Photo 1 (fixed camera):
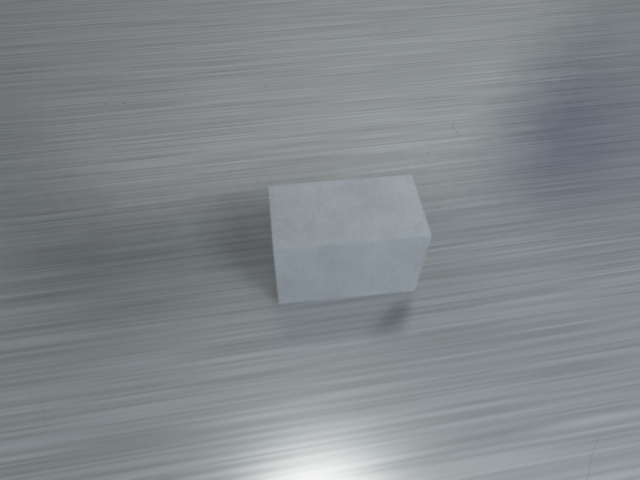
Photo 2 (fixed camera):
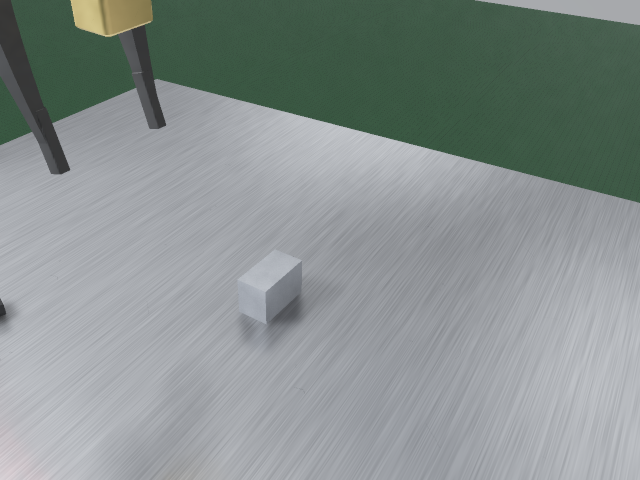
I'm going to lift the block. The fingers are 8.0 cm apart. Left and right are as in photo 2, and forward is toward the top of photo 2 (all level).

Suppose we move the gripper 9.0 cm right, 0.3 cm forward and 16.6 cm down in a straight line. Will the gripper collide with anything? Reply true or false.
true
